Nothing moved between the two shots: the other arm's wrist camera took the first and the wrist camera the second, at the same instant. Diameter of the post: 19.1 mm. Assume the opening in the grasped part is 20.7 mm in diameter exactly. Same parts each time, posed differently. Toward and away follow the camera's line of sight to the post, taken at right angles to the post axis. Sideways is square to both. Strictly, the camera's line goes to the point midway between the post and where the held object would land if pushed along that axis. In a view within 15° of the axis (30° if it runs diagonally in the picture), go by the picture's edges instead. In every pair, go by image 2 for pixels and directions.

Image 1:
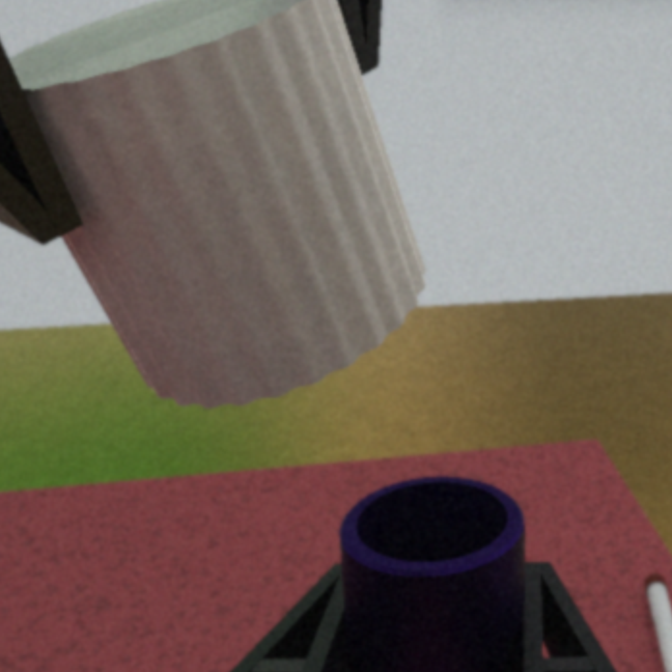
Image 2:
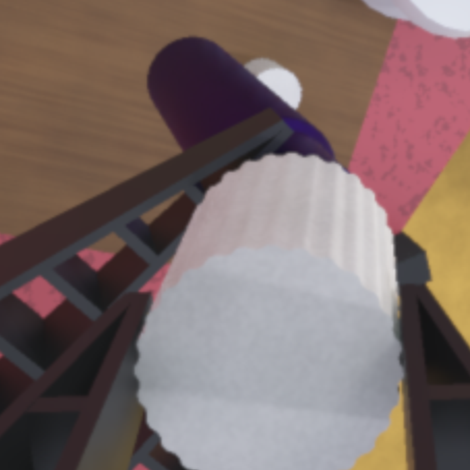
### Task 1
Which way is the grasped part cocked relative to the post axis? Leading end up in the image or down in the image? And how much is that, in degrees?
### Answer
Up, 1.2 degrees

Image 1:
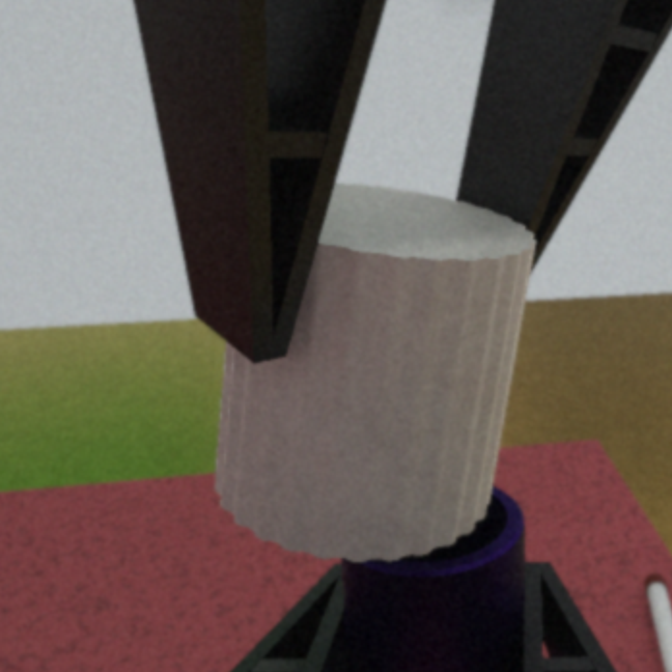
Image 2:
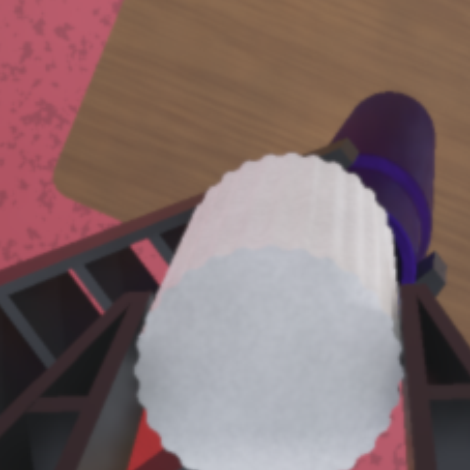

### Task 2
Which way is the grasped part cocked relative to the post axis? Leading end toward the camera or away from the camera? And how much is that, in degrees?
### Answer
Toward, 5.8 degrees

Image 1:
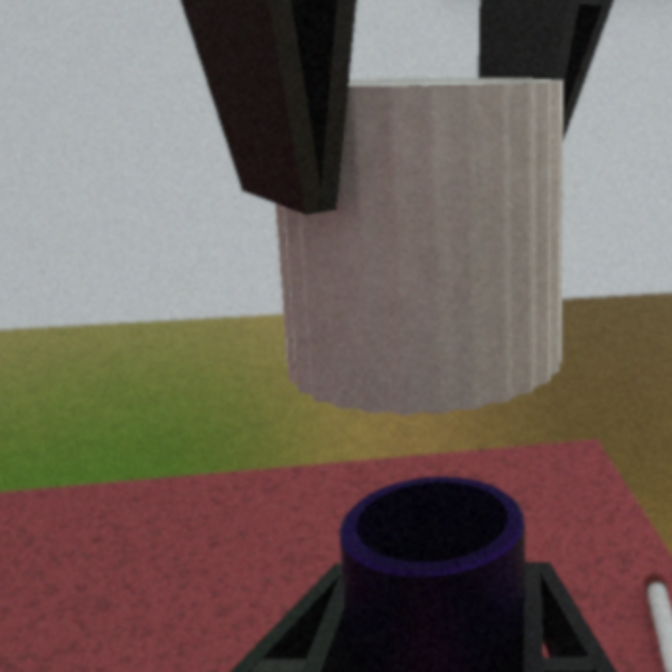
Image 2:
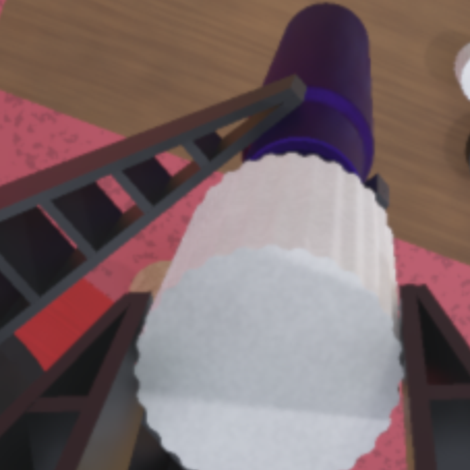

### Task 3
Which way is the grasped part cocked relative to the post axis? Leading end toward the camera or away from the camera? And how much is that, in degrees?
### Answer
0.0 degrees

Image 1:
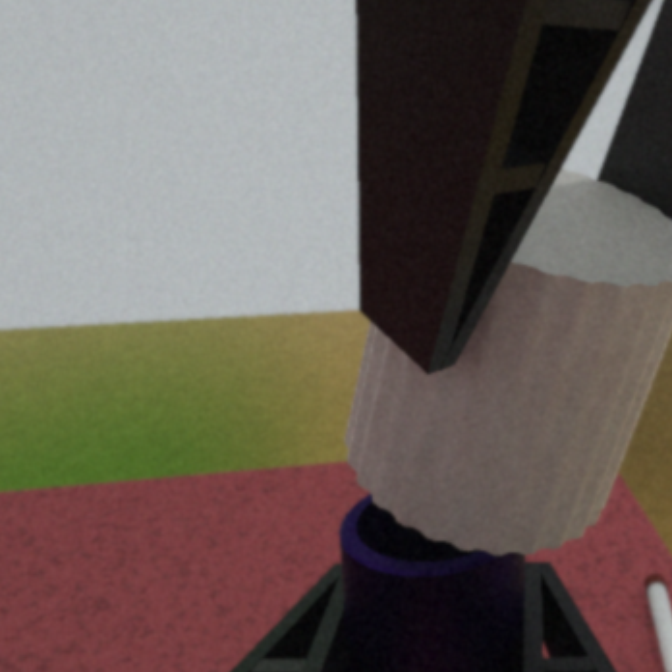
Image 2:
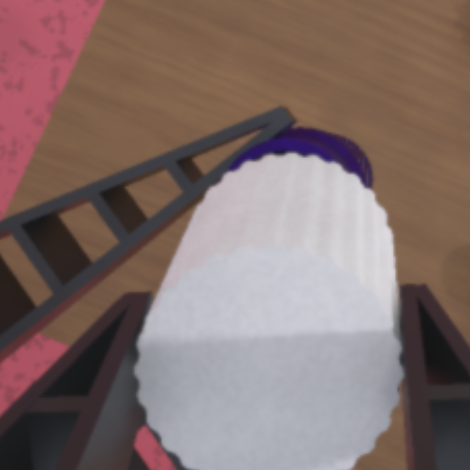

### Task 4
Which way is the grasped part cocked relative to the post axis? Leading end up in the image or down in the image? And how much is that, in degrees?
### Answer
Up, 18.5 degrees

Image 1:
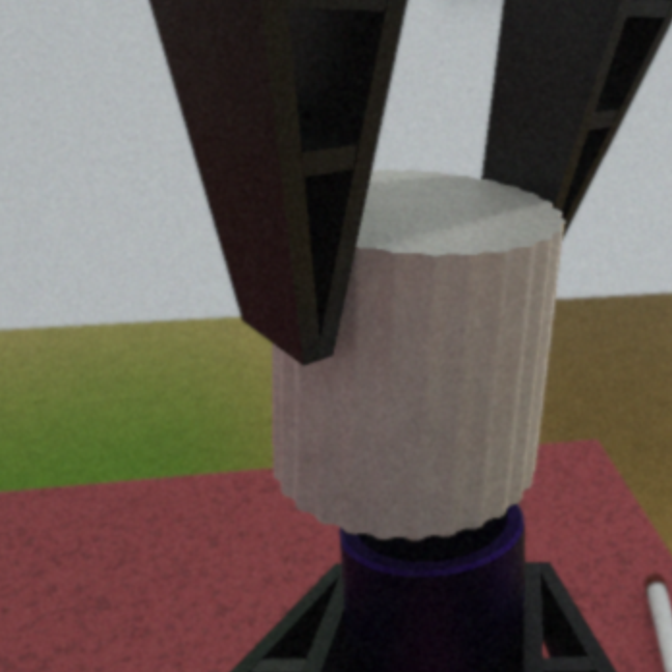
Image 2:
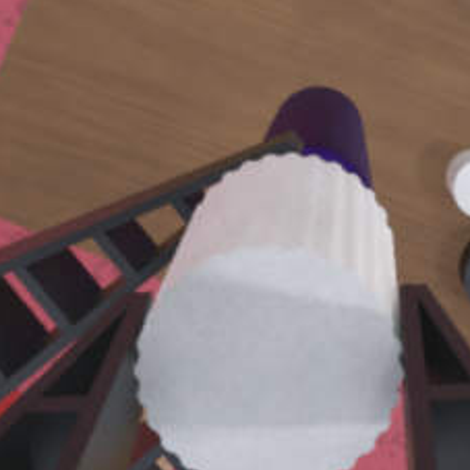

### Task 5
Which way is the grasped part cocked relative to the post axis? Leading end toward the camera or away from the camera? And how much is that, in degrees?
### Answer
Toward, 8.6 degrees

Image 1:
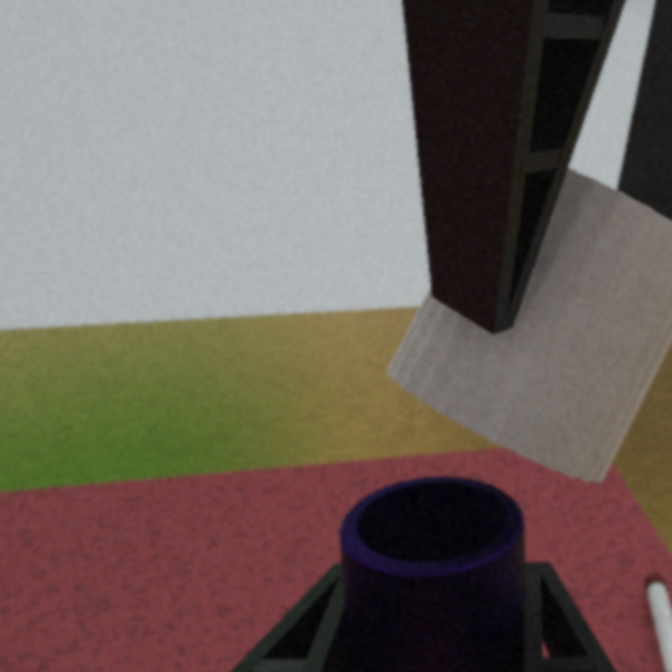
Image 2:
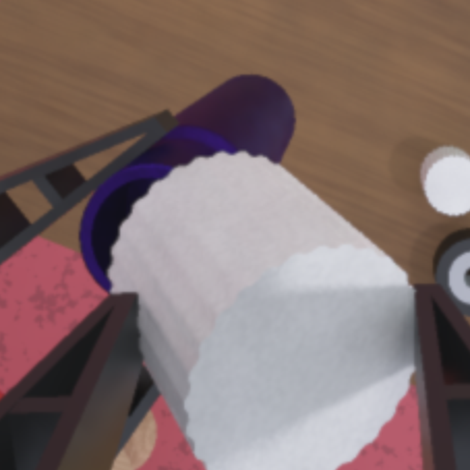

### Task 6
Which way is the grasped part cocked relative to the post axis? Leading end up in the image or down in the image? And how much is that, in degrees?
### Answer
Up, 11.0 degrees
